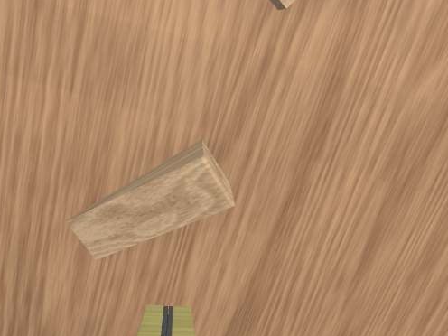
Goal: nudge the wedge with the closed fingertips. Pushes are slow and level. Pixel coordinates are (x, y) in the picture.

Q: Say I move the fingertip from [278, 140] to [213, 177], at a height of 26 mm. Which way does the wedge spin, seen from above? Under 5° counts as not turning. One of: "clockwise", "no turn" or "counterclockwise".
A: no turn
